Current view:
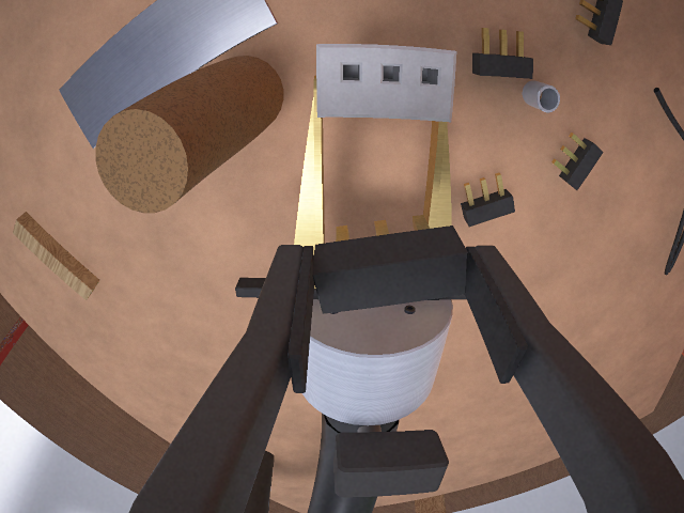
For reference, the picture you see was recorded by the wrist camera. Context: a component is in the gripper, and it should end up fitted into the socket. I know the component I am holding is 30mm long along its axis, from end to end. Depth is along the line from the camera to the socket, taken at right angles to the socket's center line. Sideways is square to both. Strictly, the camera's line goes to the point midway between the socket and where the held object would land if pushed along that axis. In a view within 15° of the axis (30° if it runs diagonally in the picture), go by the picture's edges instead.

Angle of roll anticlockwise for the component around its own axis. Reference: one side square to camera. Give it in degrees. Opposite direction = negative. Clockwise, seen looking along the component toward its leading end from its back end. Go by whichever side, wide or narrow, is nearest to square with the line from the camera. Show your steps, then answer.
Across its leading end, its midline runs from (337, 231) to (423, 219)
Square to the camera, that would run from (337, 234) to (423, 216)
So it's rolled about 5° clockwise
Answer: -5
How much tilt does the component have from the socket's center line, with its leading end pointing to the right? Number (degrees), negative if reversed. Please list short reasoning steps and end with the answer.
Leading end at (380, 225)
30 mm back along its center line: (393, 284)
If it were straight, that would be at (390, 283)
The difference has a component of 1.5 px to the right
At about 4.12 px/mm, that's 1.5 / 4.12 = 0.4 mm
Its back end leans asin(0.4 / 30) = 1° that way, so its leading end points to the left
Answer: -1
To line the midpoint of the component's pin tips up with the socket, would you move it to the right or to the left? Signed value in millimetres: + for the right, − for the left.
21.0
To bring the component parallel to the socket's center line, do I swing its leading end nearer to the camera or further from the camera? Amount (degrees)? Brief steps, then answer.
If it were straight, the component would be seen about 28° from end-on
It's seen about 29° from end-on
Its back end leans 29 - 28 = 1° further from the camera, so its leading end points nearer to the camera
Answer: 1° further
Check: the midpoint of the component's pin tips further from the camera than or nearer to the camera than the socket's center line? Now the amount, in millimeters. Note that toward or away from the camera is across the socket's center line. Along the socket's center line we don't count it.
40.6 mm further
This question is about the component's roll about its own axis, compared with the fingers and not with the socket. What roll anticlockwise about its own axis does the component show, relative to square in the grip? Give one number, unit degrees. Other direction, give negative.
9
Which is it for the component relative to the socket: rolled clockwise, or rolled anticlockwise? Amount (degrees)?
9° anticlockwise
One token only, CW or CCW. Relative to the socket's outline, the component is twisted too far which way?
CCW
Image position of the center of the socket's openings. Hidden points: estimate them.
(391, 73)
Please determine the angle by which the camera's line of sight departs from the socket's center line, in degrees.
7
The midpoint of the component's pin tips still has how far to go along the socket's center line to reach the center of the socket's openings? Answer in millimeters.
Can't tell exactly from nearly end-on: roughly 6 to 18 mm. A side view would settle it.
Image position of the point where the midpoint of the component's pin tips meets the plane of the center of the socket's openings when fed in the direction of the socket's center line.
(377, 209)
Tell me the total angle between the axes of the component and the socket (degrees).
2
